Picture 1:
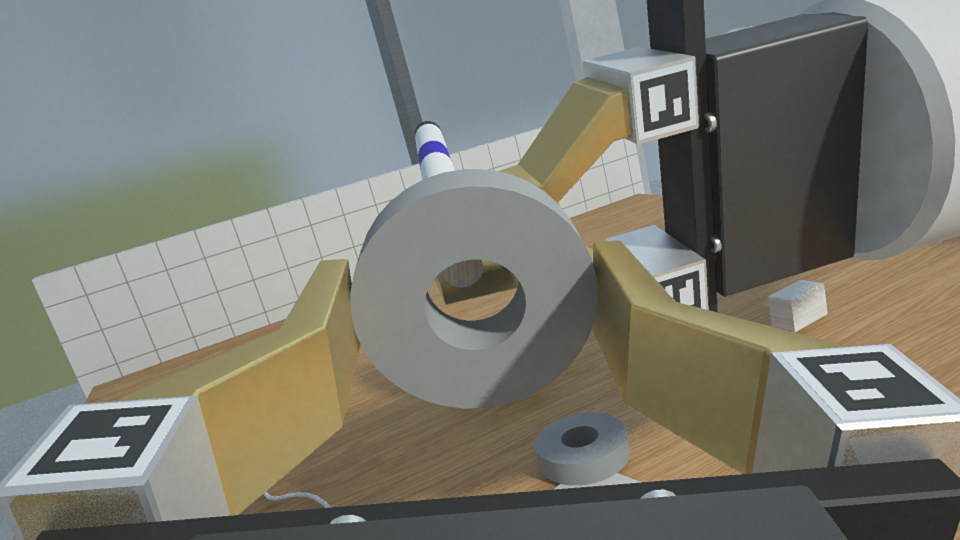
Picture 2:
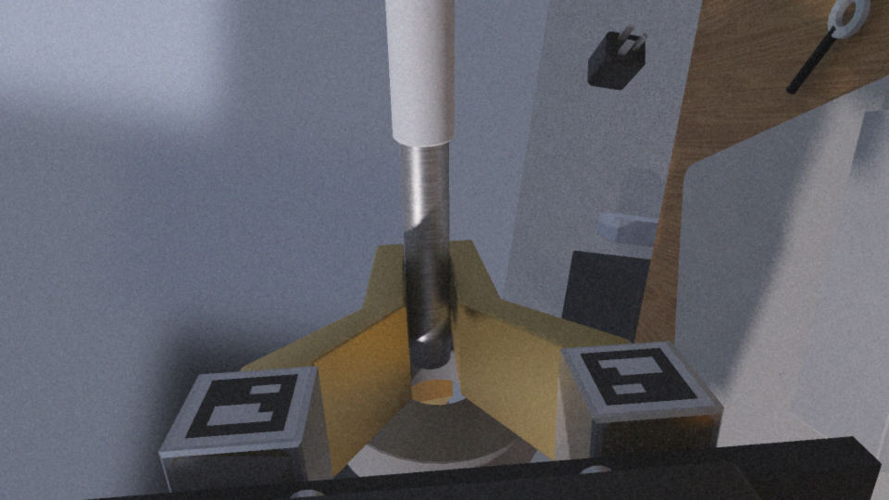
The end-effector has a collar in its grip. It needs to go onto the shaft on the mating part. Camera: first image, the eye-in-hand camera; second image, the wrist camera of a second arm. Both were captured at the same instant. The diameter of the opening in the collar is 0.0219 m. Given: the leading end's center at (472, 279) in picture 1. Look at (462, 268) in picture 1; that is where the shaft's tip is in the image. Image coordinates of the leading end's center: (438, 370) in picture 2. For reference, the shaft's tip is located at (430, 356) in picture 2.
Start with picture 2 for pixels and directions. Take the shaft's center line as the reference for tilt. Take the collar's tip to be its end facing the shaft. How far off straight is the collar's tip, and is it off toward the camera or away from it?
3.8°, toward the camera

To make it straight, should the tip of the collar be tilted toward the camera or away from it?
The tip should be tilted 3.8° away from the camera.

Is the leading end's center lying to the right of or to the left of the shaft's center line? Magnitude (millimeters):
1.9 mm right

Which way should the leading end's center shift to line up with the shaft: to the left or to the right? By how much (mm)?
1.9 mm left

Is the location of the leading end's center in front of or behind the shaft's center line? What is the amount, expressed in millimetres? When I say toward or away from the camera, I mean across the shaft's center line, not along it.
1.5 mm in front

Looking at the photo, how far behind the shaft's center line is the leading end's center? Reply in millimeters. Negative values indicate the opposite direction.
-1.5

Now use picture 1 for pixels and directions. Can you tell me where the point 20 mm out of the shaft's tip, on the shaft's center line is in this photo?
(472, 306)

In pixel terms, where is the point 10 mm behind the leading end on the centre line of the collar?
(474, 298)

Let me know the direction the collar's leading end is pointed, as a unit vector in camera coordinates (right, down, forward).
[-0.06, -0.40, 0.91]

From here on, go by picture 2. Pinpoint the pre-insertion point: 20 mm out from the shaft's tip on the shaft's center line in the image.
(432, 417)

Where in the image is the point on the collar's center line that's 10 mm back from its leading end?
(438, 399)

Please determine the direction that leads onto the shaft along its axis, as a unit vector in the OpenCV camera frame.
[-0.01, -0.88, -0.48]

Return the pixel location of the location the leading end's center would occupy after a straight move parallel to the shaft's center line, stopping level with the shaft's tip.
(438, 359)

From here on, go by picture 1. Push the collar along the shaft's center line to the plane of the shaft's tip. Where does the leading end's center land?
(470, 273)
